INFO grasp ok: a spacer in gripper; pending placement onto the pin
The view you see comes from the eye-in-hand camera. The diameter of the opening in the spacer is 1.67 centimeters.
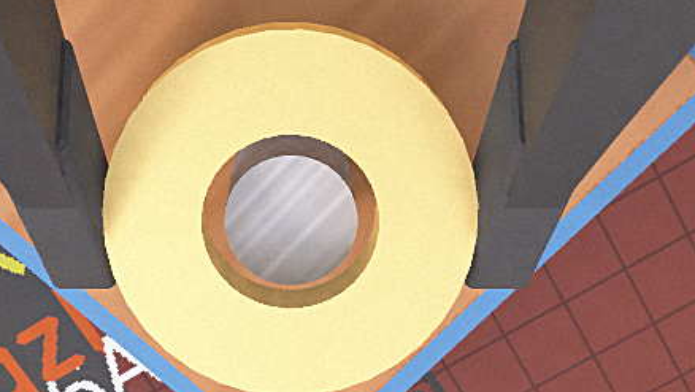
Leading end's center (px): (290, 208)
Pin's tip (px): (291, 221)
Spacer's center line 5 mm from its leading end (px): (290, 222)
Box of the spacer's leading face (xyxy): [110, 22, 469, 373]
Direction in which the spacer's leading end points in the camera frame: [0.00, -0.41, 0.91]
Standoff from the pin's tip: 0.2 mm
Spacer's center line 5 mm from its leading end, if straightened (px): (290, 222)
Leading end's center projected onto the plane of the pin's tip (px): (290, 207)

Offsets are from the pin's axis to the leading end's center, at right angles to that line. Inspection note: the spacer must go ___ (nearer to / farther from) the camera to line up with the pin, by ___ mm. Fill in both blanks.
Farther from, 1.4 mm
